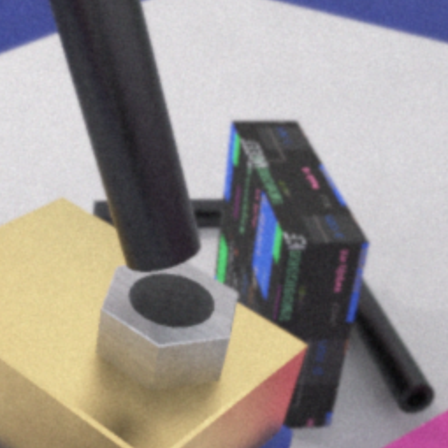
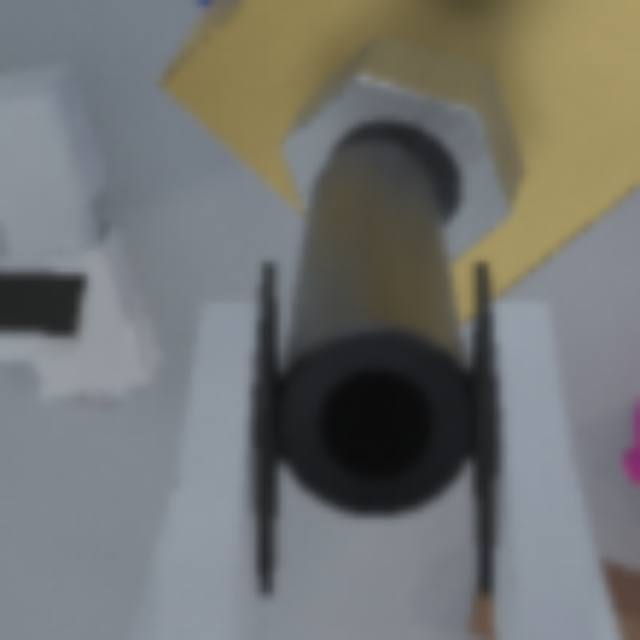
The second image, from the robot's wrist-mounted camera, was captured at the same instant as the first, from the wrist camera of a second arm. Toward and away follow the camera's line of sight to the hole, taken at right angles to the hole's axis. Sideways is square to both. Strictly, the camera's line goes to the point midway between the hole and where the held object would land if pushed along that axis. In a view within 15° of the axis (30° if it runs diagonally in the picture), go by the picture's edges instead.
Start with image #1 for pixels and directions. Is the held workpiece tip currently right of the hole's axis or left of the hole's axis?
Left
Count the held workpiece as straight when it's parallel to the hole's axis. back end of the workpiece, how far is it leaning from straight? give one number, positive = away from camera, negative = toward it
+9°
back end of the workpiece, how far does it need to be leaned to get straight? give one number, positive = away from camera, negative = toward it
-9°
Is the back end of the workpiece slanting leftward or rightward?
It slants leftward.
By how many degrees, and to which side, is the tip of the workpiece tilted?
23° to the right
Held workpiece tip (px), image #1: (163, 253)
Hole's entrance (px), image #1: (171, 299)
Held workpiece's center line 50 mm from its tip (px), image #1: (98, 12)
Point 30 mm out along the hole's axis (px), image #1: (194, 181)
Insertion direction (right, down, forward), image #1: [-0.15, 0.75, 0.65]
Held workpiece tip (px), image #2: (373, 204)
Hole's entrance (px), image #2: (393, 182)
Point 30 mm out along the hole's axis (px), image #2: (342, 303)
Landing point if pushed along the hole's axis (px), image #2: (393, 158)
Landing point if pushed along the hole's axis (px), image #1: (155, 298)
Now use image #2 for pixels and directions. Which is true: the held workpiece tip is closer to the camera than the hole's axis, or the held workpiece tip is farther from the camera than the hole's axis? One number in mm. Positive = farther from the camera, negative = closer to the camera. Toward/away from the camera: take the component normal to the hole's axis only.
-3.4
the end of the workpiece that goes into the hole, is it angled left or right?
left
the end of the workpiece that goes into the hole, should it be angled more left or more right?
right
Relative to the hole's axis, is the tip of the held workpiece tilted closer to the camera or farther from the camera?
Farther
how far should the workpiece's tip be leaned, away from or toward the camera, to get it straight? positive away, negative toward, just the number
-25°
